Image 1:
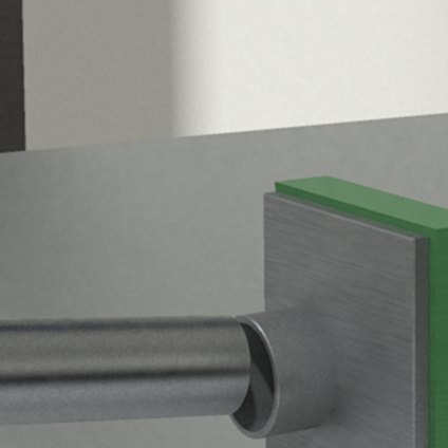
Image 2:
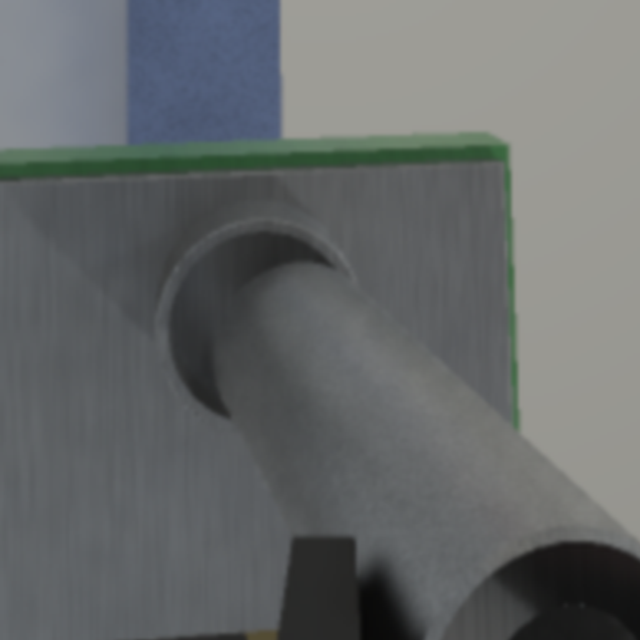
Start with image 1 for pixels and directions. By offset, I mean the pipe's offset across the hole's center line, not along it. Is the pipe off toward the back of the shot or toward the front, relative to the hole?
Toward the front
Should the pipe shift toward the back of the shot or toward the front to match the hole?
Toward the back
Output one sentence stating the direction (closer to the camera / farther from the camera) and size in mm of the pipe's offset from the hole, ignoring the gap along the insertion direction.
The pipe is 3.6 mm closer to the camera.
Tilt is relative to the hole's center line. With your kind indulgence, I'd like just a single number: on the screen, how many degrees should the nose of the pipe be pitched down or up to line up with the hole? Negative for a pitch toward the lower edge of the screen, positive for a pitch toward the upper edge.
+6.9°
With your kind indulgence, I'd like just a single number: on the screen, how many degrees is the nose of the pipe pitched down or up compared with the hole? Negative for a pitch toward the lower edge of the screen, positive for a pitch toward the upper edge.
-6.9°
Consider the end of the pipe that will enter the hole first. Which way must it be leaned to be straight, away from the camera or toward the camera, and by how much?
Toward the camera, 2.2°
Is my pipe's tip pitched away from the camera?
Yes.
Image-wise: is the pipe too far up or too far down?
Too far up
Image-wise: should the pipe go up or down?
Down
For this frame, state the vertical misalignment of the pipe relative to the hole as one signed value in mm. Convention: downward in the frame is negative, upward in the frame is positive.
+4.7 mm
